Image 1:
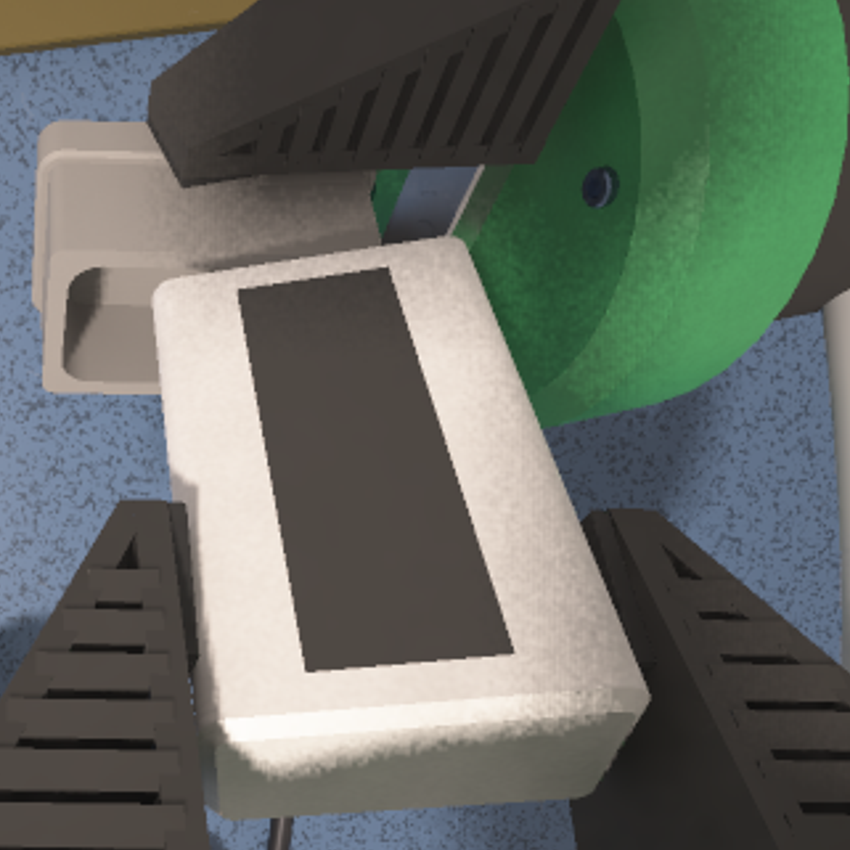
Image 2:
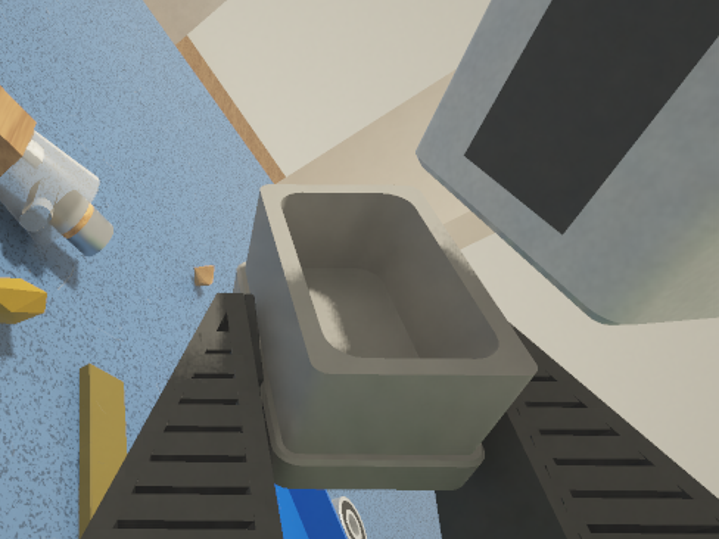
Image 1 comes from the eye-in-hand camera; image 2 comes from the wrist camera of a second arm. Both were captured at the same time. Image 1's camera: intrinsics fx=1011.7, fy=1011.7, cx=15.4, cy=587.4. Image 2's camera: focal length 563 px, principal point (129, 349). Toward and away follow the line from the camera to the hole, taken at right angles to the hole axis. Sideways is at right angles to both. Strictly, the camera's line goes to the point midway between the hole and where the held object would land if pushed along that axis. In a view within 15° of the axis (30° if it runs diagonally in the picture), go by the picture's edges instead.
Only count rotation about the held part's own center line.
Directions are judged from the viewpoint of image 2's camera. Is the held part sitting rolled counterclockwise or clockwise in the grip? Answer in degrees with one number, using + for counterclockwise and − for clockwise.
13

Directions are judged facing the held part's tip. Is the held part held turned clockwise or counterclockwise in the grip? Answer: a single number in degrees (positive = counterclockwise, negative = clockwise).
-13

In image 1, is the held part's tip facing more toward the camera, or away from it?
Away

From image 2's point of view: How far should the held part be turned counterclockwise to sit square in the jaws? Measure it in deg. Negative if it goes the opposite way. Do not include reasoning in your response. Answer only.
-13

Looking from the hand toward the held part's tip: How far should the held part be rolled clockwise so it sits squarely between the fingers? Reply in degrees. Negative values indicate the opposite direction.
13
